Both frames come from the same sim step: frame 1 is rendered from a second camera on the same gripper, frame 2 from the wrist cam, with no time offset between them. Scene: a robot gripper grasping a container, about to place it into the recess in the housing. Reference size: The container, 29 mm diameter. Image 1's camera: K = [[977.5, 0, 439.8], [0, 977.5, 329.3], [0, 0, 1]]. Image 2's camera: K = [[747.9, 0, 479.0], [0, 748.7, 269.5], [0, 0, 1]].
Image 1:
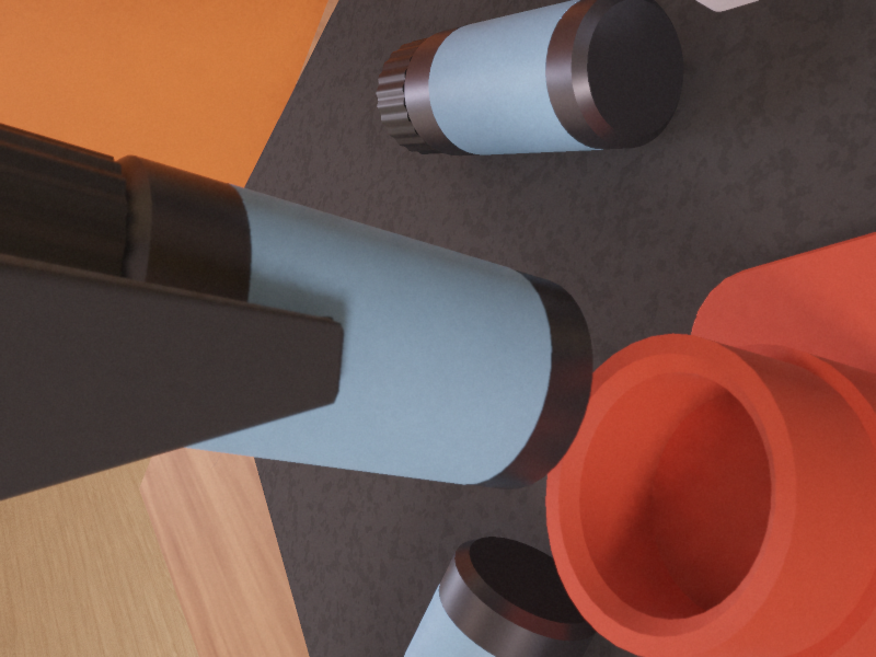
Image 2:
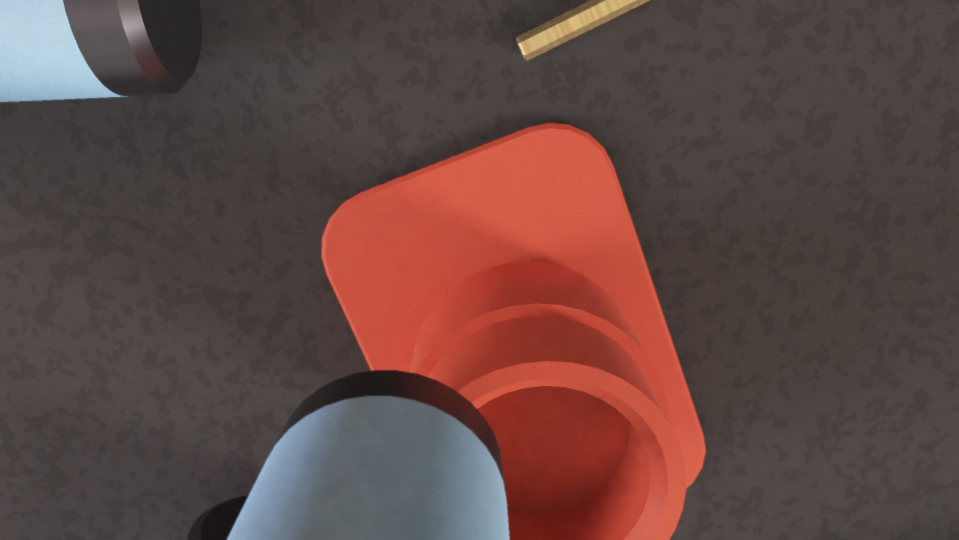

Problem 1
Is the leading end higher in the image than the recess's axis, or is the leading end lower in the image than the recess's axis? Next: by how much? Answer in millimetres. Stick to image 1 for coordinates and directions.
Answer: 10.5 mm higher
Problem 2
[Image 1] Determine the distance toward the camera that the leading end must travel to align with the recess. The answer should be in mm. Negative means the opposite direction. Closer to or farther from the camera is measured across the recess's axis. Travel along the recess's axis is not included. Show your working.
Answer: Image 1: leading end at (527, 384), recess at (655, 490)
Image 2: leading end at (390, 467), recess at (545, 491)
Let g be the gap along the axis, d the offset away from image 1's camera, and s the offset downward in image 1
s ≈ -10.5 mm
In image 1 it looks 18.5 mm out along the axis: 0.66 g + 0.75 d + 0.05 s = 18.5
In image 2 it looks -19.1 mm across the axis (right is positive): -1.0 d - 0.04 s = -19.1
Solving: g = 6.6 mm, d = 19.5 mm
Answer: 19.5
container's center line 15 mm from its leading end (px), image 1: (439, 365)
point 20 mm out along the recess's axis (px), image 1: (534, 472)
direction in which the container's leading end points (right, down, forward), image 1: [0.80, 0.19, 0.57]
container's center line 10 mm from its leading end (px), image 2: (381, 513)
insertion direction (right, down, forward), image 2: [-0.01, -0.28, 0.96]
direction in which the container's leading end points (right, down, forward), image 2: [-0.01, -0.28, 0.96]
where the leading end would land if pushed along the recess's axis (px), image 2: (395, 441)
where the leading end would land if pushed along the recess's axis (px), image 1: (562, 392)
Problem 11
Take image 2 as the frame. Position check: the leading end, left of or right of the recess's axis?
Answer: left
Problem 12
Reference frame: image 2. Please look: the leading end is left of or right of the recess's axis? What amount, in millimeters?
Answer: 20.8 mm left
